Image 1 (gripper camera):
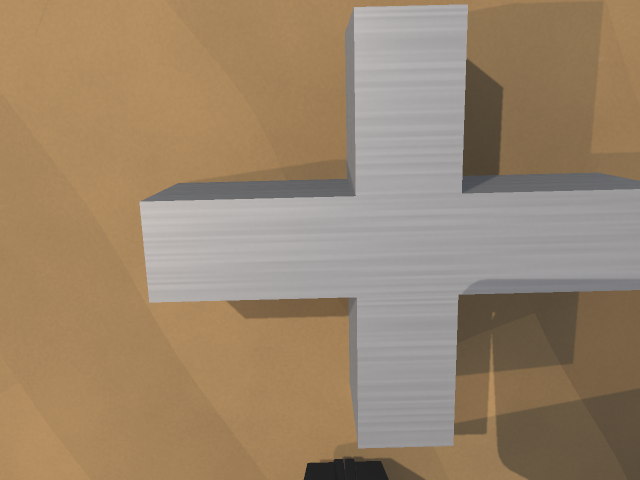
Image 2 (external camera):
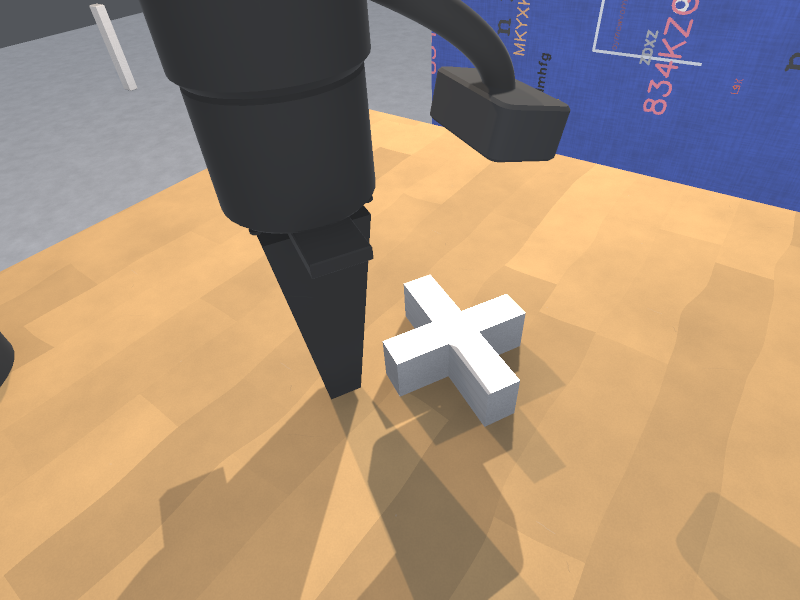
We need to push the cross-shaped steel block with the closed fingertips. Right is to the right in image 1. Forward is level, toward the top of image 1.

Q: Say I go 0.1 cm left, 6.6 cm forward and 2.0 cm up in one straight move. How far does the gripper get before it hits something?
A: About 1.8 cm
